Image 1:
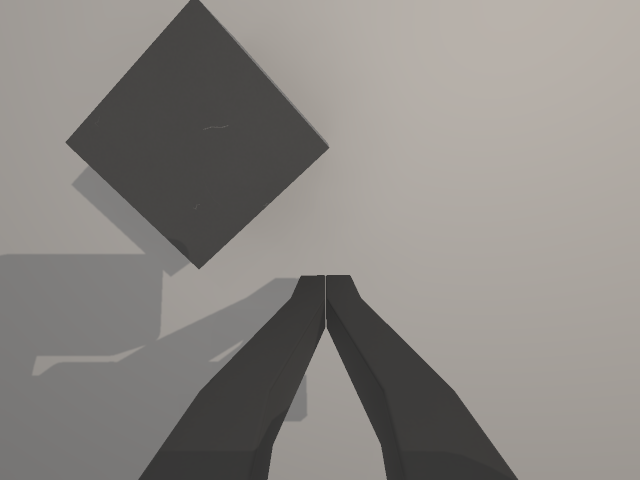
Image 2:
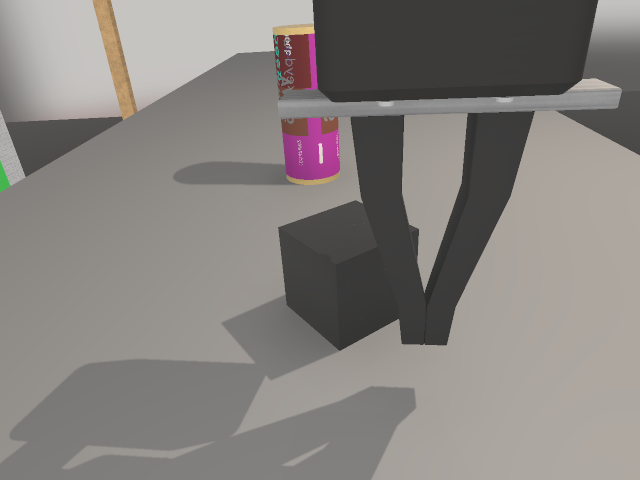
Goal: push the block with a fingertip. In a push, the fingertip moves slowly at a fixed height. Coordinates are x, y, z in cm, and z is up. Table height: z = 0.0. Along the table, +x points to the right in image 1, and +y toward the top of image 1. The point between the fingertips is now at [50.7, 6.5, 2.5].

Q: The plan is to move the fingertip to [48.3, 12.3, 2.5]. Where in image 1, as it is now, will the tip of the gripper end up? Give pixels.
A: [252, 124]

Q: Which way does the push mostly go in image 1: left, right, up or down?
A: up

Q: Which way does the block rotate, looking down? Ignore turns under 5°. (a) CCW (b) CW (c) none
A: a

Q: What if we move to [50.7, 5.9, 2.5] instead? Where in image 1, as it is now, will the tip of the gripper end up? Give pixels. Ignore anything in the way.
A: [325, 303]

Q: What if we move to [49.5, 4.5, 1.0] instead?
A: [295, 317]

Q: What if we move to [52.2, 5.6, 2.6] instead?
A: [366, 311]

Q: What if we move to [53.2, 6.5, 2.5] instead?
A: [391, 289]

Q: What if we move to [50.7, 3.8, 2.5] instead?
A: [325, 352]
